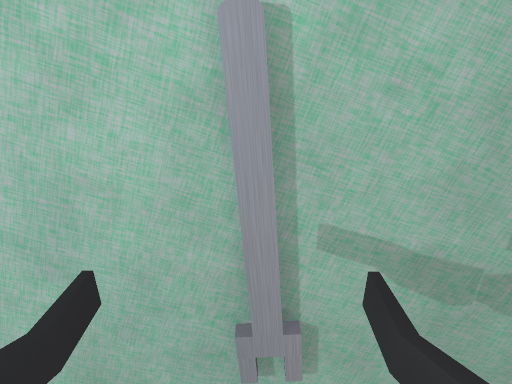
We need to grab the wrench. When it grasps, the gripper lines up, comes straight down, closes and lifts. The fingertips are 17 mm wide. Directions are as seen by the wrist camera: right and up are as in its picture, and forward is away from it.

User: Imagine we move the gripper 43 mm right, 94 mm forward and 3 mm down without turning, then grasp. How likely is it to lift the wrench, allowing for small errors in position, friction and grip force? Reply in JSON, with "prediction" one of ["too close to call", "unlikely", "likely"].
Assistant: {"prediction": "likely"}
